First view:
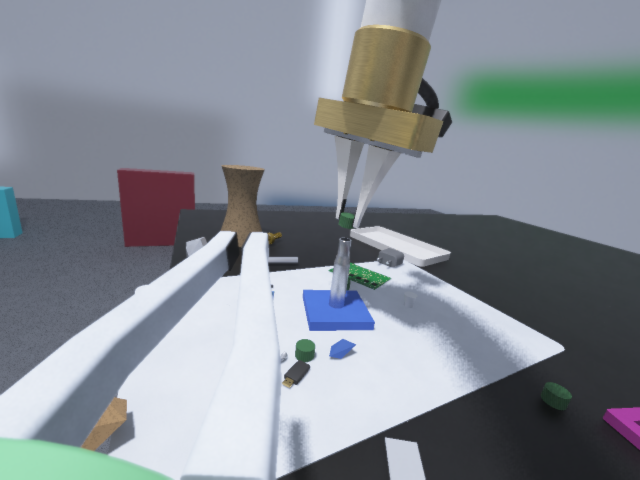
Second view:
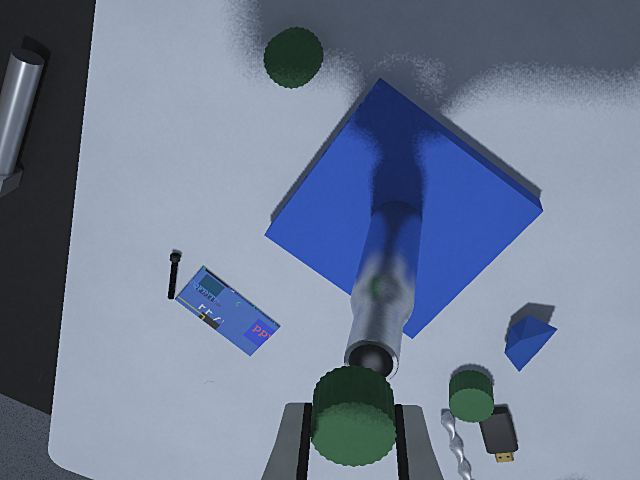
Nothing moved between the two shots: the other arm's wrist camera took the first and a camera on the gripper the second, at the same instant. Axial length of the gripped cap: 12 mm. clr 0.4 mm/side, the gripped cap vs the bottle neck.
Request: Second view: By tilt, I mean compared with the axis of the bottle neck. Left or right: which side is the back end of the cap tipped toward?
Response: Right
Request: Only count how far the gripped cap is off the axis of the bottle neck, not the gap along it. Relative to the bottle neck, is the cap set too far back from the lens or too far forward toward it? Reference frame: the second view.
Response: Too far forward toward the lens, 1 mm.
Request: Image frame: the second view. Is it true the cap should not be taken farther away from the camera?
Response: No
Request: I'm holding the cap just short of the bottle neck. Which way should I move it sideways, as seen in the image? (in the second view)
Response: Right.
